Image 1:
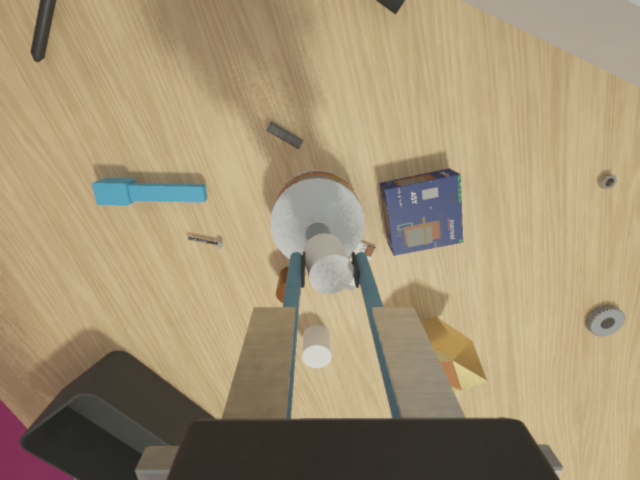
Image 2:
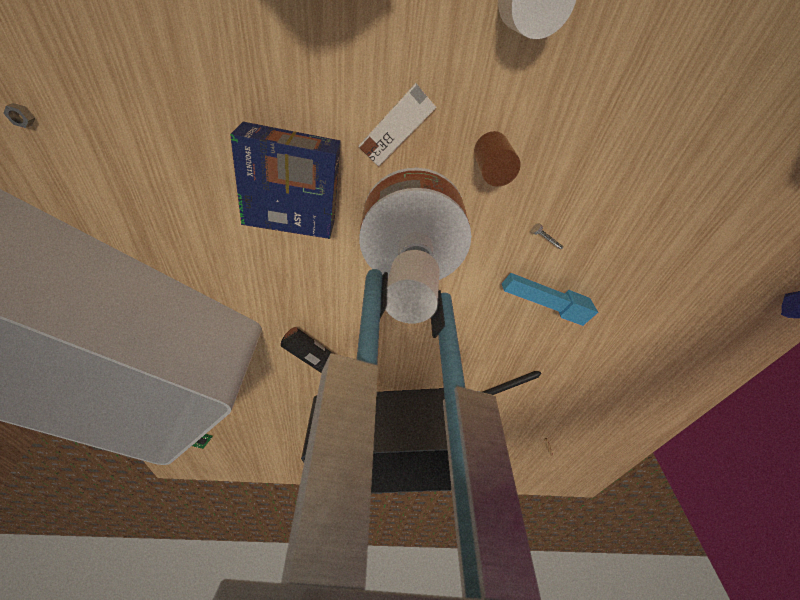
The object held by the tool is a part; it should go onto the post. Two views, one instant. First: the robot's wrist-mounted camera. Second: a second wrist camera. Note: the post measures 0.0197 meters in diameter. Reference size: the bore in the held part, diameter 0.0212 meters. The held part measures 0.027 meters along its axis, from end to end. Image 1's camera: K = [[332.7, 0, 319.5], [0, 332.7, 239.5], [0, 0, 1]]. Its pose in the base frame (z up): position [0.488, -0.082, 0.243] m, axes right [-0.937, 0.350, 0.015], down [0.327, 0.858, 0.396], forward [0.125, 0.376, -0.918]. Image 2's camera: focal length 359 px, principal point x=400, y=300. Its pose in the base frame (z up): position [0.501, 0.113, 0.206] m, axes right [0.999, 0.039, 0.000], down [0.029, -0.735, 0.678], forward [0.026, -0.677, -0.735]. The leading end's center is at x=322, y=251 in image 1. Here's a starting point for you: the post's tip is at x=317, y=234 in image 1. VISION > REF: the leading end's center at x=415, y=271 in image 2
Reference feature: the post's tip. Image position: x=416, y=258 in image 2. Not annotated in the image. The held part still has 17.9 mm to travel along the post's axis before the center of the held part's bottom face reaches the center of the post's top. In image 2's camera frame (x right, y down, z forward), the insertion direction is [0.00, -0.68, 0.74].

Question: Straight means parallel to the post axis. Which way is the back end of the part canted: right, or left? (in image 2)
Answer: It's canted left.

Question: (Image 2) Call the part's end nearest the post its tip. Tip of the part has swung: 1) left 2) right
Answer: 2

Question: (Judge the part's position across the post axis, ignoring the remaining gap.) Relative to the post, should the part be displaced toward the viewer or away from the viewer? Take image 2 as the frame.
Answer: Away from the viewer

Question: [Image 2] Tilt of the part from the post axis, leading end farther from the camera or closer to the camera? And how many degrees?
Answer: 6.5 degrees farther
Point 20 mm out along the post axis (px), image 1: x=318, y=247
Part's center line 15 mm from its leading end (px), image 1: x=327, y=264
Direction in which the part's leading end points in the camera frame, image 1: [-0.17, -0.43, 0.88]
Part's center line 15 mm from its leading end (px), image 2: x=412, y=287
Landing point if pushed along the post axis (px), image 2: x=414, y=250
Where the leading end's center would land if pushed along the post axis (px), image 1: x=322, y=240
